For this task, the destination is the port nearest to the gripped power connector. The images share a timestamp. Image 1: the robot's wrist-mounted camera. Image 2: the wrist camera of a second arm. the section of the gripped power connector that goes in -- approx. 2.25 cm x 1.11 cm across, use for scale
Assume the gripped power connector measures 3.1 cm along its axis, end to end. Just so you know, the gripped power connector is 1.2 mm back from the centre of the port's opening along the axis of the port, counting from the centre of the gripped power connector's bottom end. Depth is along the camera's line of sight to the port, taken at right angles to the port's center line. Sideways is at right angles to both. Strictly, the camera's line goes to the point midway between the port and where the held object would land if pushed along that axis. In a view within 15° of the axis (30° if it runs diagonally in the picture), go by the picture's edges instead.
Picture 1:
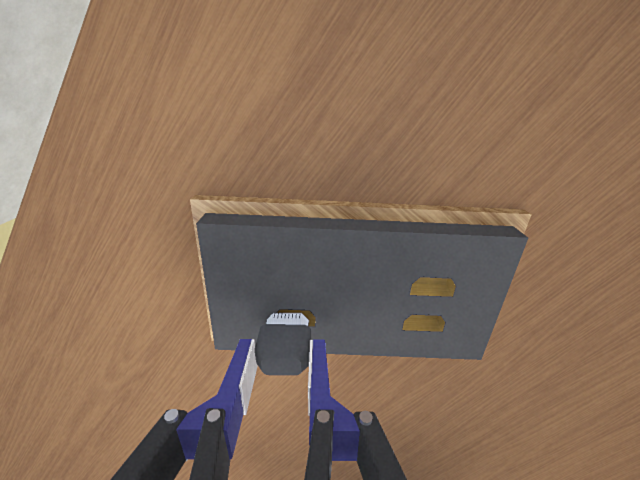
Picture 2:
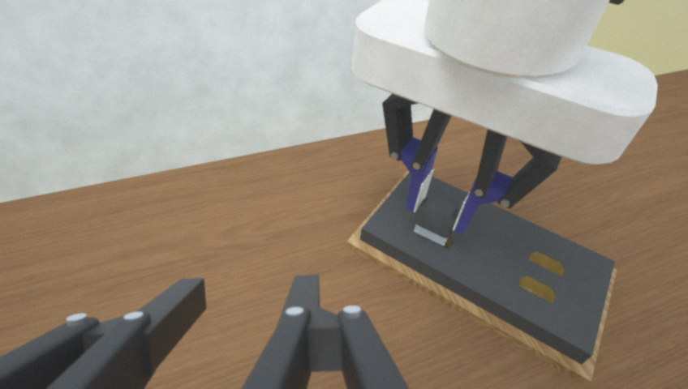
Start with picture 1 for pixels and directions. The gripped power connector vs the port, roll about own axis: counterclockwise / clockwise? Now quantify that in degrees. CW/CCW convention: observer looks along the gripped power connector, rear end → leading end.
counterclockwise, 2°
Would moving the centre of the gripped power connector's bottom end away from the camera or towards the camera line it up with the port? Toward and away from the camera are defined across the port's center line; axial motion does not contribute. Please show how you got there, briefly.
Picture 1: leading end at (287, 320), port at (294, 318)
Picture 2: leading end at (431, 233), port at (436, 235)
Let g be the gap along the axis, d the offset away from picture 1's camera, and s the offset to the right in picture 1
s ≈ -3.5 mm
In picture 1 it looks 1.9 mm out along the axis: 0.66 g + 0.75 d + 0.01 s = 1.9
In picture 2 it looks 0.3 mm out along the axis: 0.66 g - 0.72 d - 0.21 s = 0.3
Solving: g = 1.1 mm, d = 1.6 mm
Answer: towards
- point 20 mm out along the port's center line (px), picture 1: (291, 345)
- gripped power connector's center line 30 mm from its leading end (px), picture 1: (281, 366)
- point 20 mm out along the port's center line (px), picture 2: (443, 217)
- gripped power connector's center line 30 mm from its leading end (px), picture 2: (440, 205)
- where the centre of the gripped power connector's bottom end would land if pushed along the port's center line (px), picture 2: (431, 234)
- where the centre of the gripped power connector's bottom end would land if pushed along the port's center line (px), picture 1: (288, 319)
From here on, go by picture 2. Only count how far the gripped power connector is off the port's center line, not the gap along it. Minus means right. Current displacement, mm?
3.8 mm
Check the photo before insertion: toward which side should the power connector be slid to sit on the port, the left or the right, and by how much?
The right, 3.8 mm
